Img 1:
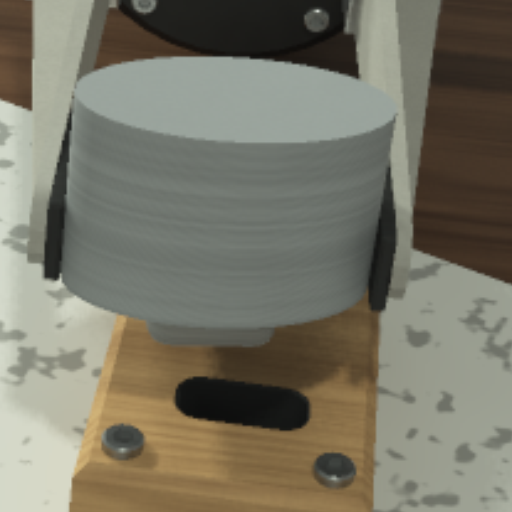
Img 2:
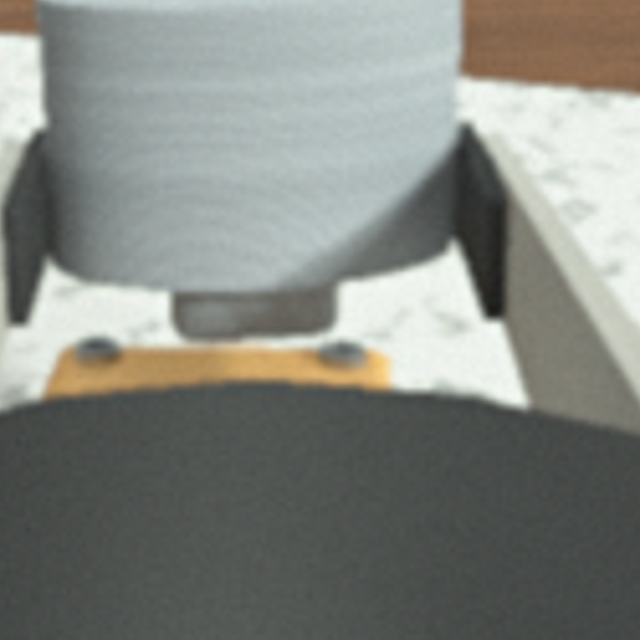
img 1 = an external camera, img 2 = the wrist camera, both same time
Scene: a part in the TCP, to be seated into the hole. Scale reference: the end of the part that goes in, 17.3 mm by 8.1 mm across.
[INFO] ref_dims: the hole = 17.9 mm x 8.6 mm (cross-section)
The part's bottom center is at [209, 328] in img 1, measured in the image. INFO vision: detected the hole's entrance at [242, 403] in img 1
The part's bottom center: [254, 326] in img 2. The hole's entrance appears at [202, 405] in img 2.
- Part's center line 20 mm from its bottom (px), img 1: [225, 203]
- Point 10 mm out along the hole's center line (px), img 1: [251, 343]
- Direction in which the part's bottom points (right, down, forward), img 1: [-0.13, 0.89, 0.43]
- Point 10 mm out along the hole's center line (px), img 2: [199, 318]
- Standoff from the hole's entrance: 10 mm
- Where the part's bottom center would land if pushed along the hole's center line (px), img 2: [255, 414]
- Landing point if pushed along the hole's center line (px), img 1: [202, 388]

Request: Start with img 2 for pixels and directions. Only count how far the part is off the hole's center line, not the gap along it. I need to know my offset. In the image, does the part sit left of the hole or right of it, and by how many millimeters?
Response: Right of it, 6 mm

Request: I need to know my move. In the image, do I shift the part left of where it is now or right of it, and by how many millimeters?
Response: Left of it, 6 mm

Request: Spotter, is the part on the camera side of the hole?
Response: Yes

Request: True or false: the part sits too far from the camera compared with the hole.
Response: False

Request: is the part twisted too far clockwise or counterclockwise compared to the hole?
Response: counterclockwise

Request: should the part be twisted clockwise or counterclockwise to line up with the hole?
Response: clockwise

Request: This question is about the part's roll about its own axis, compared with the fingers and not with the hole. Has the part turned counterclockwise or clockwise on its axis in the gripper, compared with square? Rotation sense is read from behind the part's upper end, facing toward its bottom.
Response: Counterclockwise

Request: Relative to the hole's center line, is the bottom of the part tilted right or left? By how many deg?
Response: 0°
